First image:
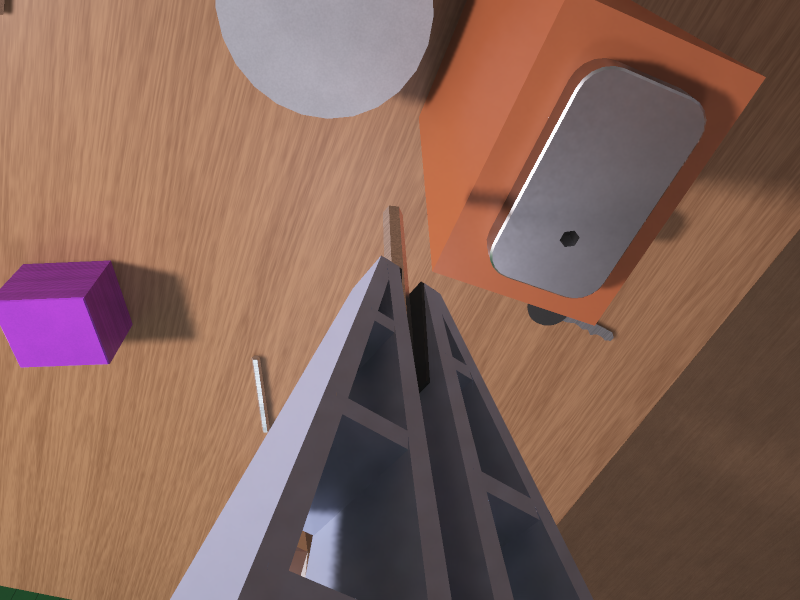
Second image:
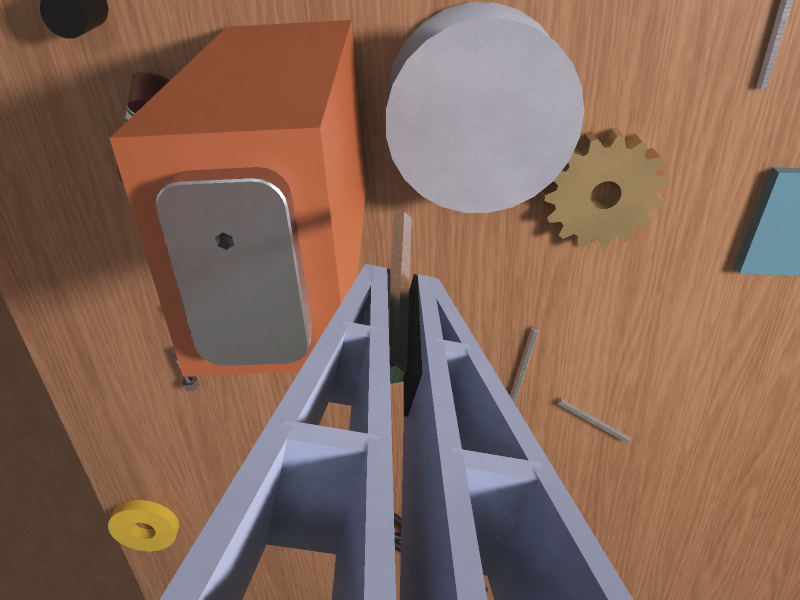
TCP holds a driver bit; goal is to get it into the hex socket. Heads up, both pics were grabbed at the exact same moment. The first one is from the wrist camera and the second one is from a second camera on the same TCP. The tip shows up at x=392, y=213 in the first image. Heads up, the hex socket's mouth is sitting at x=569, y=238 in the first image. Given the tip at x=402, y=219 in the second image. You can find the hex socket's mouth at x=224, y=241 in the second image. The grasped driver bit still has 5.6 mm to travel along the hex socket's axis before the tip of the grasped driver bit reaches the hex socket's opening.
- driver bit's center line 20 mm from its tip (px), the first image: x=395, y=258
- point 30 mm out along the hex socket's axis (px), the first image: x=602, y=309
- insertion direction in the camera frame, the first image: [0.00, -0.56, 0.83]
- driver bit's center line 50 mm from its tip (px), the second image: x=394, y=357
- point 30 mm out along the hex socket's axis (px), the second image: x=192, y=311
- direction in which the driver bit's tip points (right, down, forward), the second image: [0.03, -0.56, 0.83]
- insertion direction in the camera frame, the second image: [0.00, -0.56, 0.83]
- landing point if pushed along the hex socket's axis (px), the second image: x=401, y=208
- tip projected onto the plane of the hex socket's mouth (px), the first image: x=392, y=202
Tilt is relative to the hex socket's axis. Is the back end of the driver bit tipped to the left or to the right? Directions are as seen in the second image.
left
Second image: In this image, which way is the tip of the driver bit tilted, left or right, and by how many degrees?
Right, 2 degrees
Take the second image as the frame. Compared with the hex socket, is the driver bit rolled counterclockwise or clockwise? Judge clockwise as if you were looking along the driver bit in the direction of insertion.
clockwise
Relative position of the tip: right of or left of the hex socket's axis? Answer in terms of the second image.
right
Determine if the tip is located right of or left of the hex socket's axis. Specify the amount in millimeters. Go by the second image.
right, 39.0 mm
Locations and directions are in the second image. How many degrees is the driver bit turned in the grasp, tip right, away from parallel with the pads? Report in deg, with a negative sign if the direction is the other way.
2
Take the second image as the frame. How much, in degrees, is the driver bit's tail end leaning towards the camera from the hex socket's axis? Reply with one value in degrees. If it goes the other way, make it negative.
-1
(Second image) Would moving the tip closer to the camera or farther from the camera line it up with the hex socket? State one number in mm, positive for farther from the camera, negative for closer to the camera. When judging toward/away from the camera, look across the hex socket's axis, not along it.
20.1
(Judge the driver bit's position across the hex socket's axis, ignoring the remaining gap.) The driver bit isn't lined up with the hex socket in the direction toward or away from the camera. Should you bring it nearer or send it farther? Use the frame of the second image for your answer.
Farther
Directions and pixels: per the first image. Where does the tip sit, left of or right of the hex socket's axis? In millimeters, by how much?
left, 38.4 mm
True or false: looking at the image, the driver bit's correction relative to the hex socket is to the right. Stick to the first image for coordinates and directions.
True
